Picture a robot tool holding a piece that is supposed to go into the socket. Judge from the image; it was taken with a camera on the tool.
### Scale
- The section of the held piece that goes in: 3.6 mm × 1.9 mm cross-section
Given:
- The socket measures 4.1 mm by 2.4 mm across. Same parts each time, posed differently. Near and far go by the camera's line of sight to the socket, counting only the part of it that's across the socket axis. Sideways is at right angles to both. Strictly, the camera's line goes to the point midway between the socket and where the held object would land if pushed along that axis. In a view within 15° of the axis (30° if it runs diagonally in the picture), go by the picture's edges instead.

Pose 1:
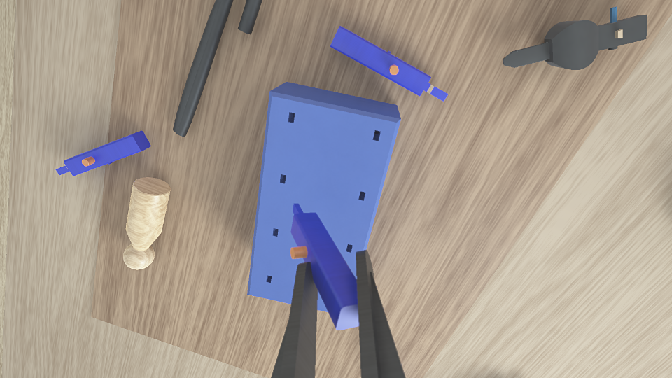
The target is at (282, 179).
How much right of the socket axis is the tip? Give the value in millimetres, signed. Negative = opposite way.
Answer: 10.0

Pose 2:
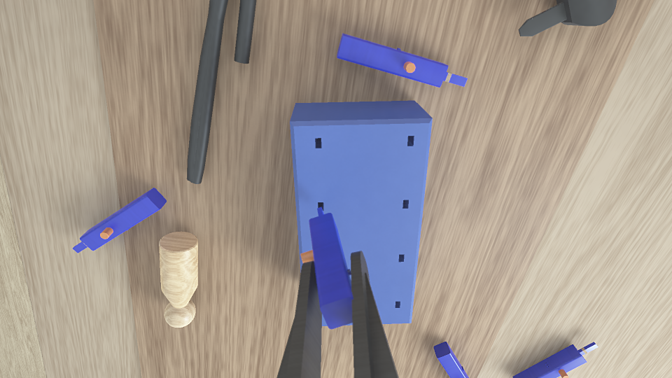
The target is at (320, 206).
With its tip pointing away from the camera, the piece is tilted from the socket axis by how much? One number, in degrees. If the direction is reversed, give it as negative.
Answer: 0
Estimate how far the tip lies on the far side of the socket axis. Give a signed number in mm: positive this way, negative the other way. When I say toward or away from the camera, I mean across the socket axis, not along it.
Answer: -0.2
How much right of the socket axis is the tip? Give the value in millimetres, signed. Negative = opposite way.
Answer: -0.1

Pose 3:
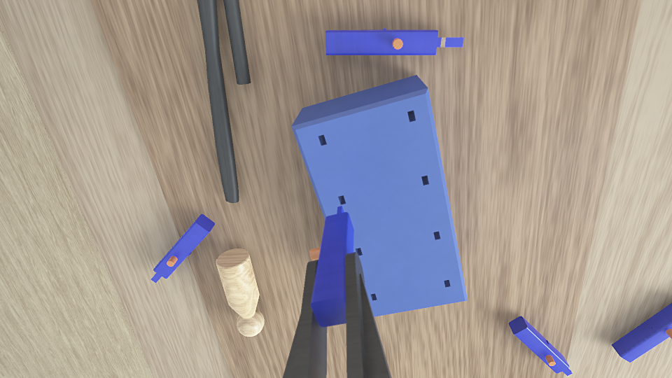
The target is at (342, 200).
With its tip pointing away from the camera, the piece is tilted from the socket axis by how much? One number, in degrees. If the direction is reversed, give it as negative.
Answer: 0
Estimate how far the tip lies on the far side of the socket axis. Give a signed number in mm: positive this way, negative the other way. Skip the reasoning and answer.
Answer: 0.0
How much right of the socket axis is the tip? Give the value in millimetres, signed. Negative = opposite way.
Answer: 0.0
